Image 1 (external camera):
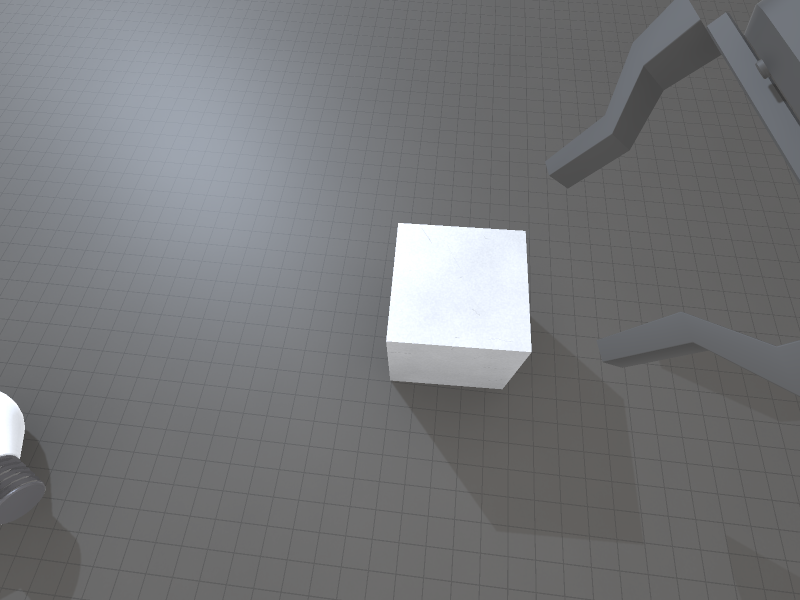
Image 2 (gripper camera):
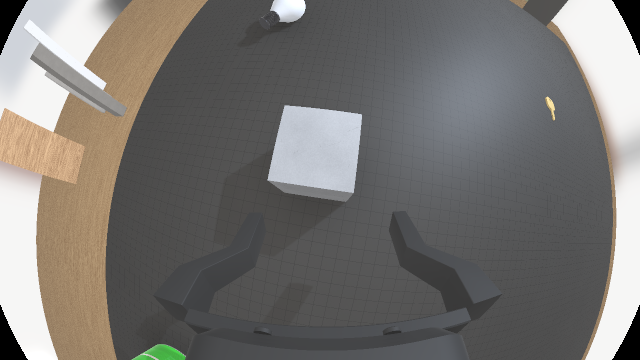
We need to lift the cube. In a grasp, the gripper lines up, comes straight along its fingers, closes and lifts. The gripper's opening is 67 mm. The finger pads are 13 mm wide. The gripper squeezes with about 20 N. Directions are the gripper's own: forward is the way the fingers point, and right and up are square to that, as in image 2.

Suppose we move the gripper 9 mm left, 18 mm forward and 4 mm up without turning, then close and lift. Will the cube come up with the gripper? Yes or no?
No

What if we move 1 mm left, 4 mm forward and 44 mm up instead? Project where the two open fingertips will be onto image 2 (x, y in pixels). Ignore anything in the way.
(250, 139) and (398, 137)

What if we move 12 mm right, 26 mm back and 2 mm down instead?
(277, 264) and (425, 258)

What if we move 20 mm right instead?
(301, 223) and (424, 219)

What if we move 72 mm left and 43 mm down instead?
(187, 260) and (269, 271)

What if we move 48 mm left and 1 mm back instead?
(191, 219) and (299, 224)

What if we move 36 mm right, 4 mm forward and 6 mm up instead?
(331, 208) and (447, 204)

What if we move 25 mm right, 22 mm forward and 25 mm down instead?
(314, 230) and (410, 227)

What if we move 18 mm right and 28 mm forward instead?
(301, 194) and (405, 193)
